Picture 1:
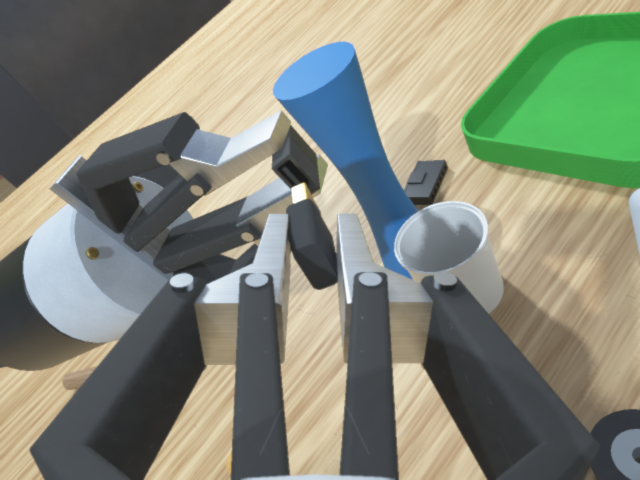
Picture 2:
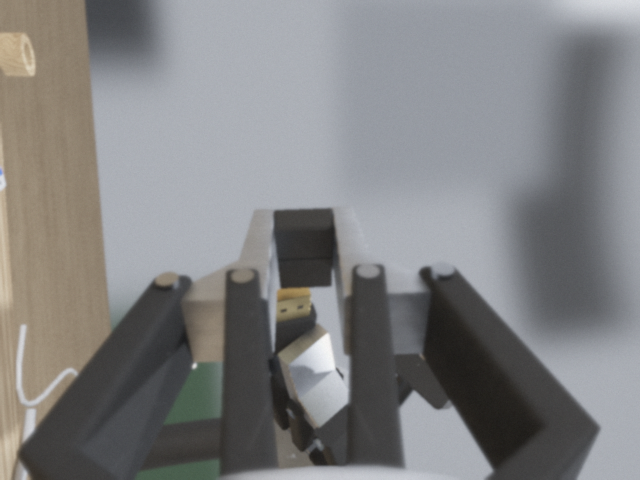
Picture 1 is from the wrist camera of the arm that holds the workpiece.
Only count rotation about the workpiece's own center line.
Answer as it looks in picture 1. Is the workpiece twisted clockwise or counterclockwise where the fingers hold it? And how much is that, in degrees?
24° counterclockwise

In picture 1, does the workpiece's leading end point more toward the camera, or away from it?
away

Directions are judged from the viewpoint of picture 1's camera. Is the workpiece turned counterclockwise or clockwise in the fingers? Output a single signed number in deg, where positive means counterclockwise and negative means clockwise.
+24

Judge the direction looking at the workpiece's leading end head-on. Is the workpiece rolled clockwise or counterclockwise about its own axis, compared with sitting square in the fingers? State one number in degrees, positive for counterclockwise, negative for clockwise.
-24
